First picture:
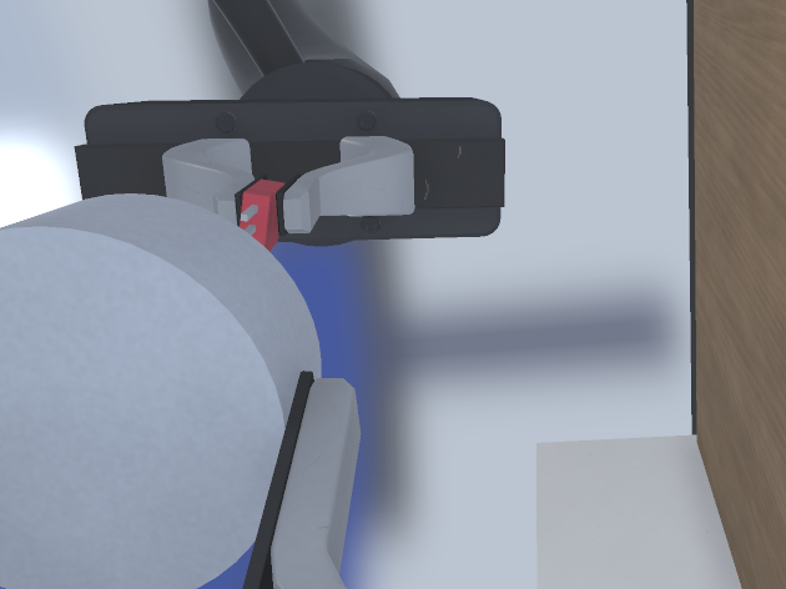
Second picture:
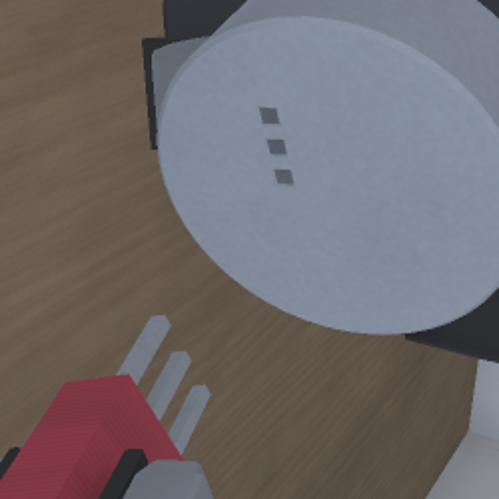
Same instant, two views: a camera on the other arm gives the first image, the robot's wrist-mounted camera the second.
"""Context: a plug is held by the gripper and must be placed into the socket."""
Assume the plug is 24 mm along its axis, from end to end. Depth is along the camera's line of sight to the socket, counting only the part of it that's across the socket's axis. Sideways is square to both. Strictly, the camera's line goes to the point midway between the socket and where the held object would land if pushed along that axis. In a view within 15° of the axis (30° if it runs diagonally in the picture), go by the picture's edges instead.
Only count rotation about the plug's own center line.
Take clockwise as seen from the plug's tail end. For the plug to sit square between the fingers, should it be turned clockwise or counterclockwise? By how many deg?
10.7° clockwise
